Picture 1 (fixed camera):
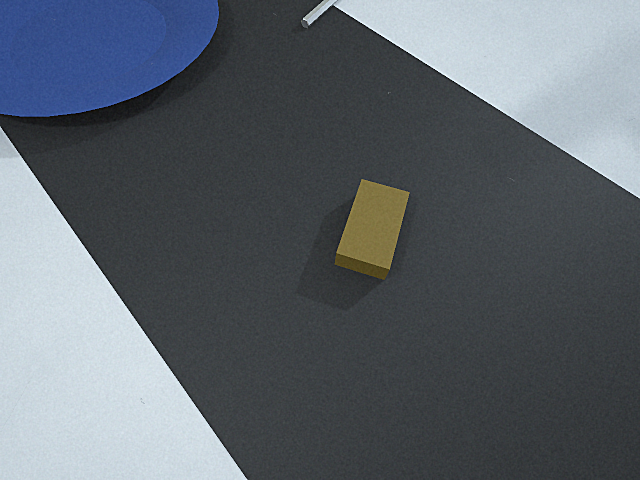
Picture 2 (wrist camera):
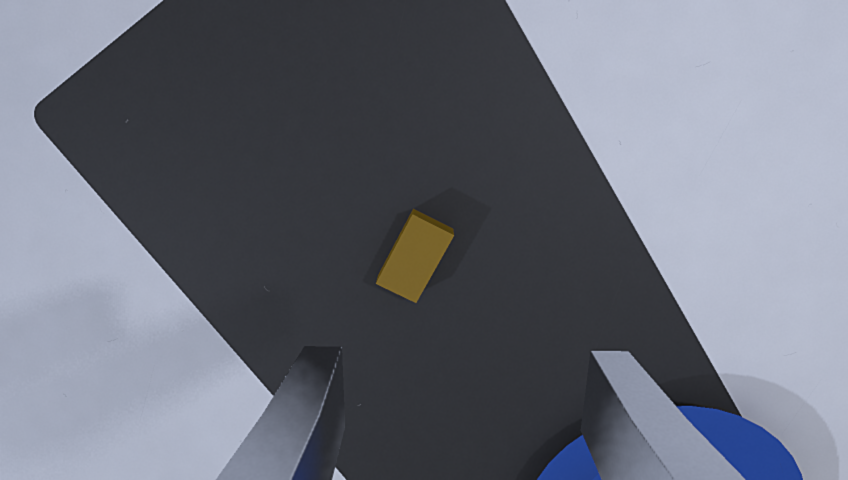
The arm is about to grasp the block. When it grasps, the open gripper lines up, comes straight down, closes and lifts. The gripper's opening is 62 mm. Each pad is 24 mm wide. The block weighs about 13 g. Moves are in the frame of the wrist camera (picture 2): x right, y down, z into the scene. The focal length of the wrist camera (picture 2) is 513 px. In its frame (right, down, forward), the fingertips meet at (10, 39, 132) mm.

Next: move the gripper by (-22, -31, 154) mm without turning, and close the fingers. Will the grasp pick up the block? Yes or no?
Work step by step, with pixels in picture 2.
Open fingertips: (347, 253) and (458, 255)
Their height above the table: 6 mm
Way in: clear.
The fingers overlap it by 7 mm from their tips.
Width at the pads: 32 mm
Once gripped, the pads press on it head-on.
Weight: about 13 g
Center of mass: (414, 256), 1 mm horizontally from the middle of where it's gripped
The pads can hold that.
Answer: Yes

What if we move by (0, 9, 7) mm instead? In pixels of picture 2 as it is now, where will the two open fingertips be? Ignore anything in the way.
(347, 413) and (576, 417)

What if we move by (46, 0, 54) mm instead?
(493, 345) and (665, 347)
